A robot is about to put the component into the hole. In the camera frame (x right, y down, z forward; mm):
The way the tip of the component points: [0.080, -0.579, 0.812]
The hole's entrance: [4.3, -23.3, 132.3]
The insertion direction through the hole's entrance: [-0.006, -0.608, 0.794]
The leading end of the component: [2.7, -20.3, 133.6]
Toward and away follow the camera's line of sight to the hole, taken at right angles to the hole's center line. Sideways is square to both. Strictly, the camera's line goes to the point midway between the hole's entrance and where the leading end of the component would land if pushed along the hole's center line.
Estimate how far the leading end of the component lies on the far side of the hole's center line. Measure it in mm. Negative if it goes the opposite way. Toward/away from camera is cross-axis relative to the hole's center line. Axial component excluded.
3.1
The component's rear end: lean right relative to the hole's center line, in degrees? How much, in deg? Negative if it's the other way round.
-5
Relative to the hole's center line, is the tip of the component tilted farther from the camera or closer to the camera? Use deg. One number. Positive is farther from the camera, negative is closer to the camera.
2
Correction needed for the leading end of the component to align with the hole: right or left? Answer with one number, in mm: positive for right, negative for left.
1.7
